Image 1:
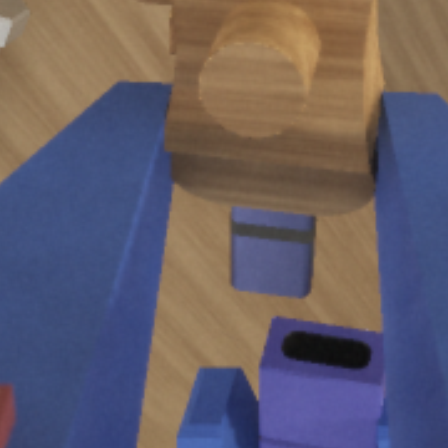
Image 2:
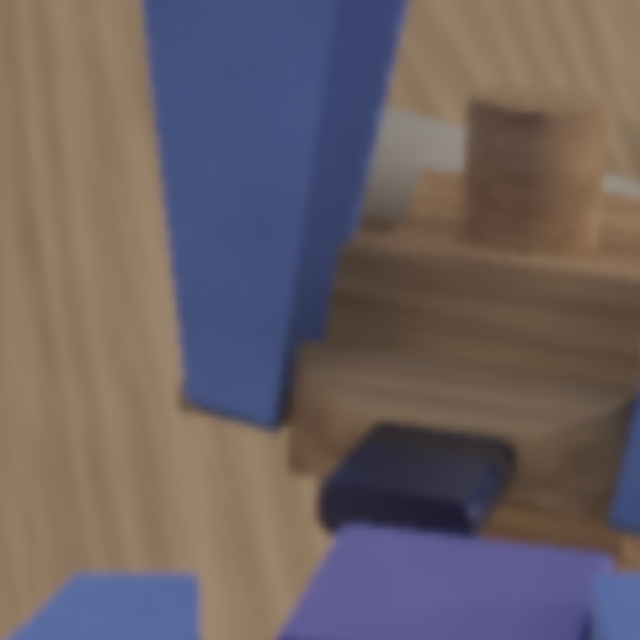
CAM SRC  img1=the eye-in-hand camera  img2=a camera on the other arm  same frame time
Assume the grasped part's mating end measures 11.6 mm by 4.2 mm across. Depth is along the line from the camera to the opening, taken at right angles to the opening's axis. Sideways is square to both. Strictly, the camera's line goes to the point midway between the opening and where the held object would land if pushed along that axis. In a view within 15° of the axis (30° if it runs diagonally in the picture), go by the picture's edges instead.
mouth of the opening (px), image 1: [326, 349]
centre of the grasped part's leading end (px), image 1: [270, 285]
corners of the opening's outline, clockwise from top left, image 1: [287, 329], [371, 343], [367, 370], [280, 356]
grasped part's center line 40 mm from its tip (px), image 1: [281, 28]
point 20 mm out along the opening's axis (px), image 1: [331, 250]
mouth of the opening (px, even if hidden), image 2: [475, 609]
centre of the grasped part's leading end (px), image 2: [393, 518]
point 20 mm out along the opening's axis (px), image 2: [536, 477]
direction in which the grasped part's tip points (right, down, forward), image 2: [-0.24, 0.40, -0.88]
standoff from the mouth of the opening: 11.4 mm
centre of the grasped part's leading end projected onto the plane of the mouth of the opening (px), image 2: [351, 595]
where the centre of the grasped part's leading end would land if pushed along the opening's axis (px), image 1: [270, 340]

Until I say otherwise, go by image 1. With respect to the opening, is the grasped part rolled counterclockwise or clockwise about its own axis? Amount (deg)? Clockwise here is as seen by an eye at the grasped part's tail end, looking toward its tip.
counterclockwise, 2°

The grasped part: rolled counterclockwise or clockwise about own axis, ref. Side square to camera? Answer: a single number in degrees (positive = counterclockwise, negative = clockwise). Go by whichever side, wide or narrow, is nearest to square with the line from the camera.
-8

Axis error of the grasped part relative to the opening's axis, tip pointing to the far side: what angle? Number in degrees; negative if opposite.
-7

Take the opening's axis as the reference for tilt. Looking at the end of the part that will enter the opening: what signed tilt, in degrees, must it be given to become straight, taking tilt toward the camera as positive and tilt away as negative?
-7°

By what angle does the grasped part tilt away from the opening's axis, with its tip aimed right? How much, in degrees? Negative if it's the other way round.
-1

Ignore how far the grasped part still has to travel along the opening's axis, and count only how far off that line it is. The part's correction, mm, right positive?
8.2 mm

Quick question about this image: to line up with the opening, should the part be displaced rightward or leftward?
It should be displaced rightward.

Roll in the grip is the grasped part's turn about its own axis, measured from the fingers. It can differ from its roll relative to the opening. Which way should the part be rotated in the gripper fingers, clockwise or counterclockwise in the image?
Counterclockwise

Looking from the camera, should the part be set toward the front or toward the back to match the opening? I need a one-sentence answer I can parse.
It should be set toward the front.

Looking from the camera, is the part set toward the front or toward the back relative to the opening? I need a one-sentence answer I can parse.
It is set toward the back.
